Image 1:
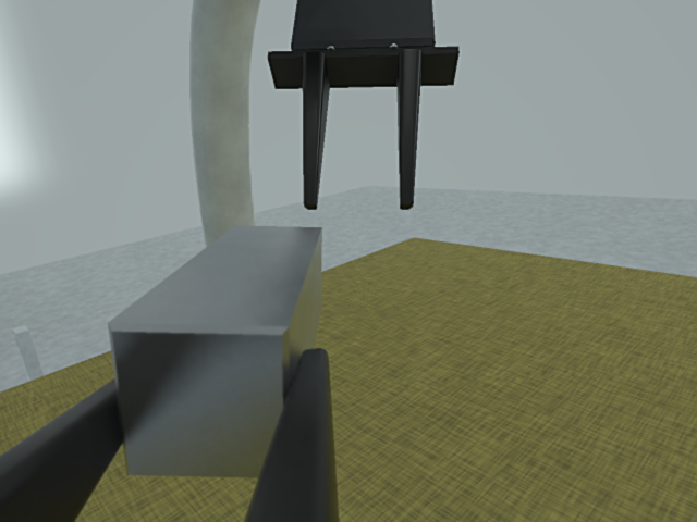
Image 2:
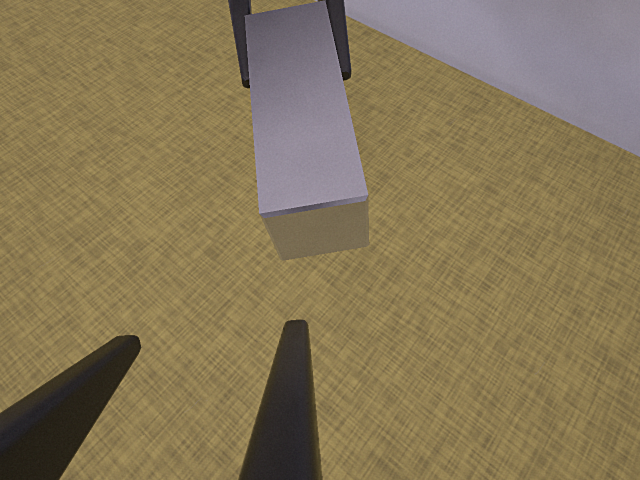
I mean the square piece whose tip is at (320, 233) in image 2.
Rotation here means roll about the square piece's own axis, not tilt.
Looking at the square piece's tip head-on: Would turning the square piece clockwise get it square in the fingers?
Yes
